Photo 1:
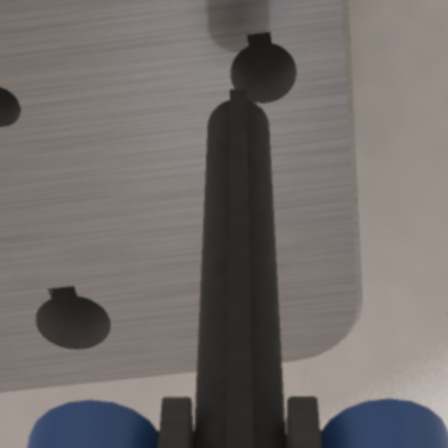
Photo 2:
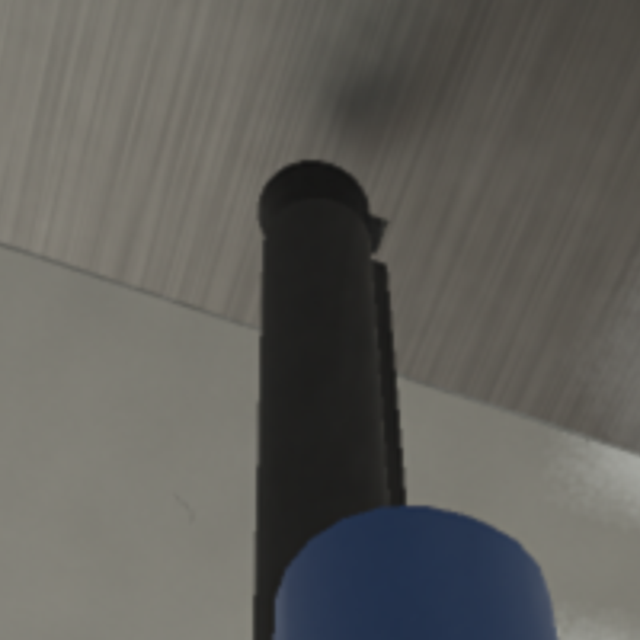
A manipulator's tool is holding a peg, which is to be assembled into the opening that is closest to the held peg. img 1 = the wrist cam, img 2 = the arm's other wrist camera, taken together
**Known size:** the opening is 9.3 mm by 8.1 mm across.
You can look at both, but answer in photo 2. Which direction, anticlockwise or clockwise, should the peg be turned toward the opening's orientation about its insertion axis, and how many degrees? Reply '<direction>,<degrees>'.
anticlockwise,7.3
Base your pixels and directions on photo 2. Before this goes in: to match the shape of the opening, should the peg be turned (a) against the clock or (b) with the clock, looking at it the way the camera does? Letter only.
a
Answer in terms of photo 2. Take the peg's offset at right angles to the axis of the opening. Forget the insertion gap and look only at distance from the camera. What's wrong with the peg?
Too close to the camera.
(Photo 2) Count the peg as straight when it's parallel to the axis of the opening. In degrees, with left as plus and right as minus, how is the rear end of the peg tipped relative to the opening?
-5.8°
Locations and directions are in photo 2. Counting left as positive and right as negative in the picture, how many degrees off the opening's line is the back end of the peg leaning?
-5.8°
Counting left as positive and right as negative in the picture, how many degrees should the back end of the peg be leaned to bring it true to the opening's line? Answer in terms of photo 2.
5.8°
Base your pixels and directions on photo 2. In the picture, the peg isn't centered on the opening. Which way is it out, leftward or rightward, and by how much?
Rightward, 0.6 mm
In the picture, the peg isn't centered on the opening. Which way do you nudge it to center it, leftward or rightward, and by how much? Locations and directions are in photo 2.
Leftward, 0.6 mm
